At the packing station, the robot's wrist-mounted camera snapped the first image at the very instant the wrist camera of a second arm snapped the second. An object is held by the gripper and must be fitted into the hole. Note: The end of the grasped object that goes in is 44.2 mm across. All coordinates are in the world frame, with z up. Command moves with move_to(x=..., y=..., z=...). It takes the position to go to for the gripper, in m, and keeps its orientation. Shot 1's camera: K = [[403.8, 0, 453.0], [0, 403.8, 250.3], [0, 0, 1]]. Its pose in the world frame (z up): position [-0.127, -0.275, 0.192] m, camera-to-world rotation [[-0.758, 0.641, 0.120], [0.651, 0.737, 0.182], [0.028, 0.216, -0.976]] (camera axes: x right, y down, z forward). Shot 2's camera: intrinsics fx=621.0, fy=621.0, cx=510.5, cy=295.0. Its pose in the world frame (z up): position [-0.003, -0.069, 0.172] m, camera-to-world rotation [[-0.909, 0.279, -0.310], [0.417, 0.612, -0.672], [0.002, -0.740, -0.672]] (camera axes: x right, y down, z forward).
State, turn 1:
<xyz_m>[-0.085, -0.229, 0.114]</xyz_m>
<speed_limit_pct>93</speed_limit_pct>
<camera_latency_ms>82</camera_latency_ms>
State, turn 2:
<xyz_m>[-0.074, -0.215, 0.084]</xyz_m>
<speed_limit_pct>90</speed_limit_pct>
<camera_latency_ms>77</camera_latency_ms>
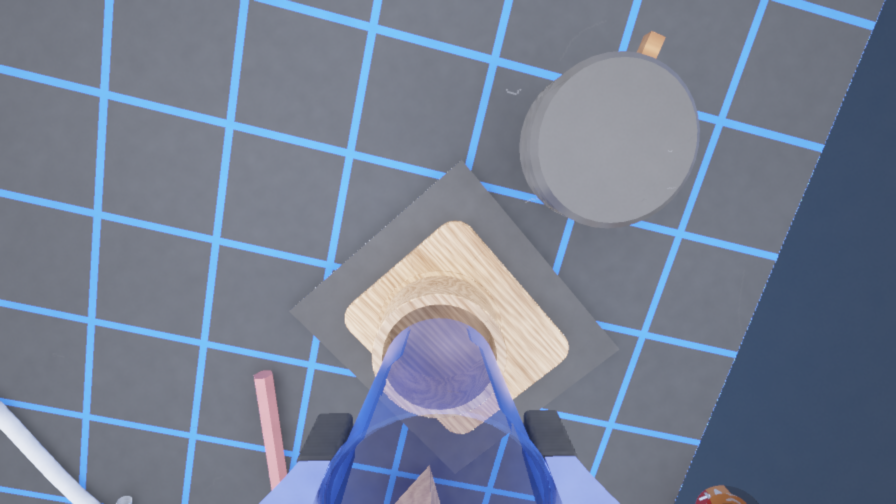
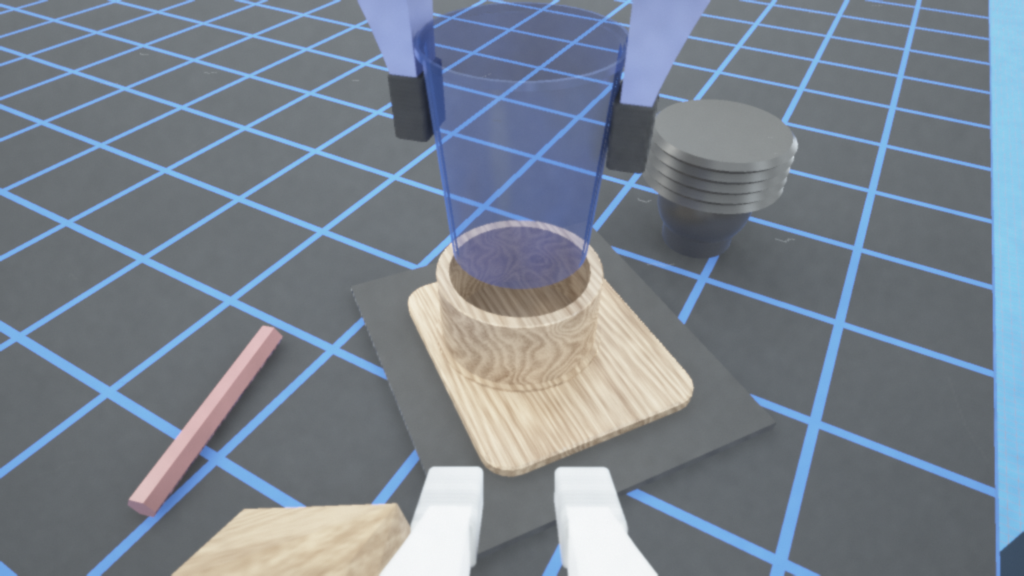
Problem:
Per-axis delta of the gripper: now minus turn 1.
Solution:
[0.011, 0.014, -0.030]

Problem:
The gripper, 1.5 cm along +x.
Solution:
move_to(x=-0.059, y=-0.215, z=0.084)

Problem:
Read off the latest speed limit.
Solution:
90%
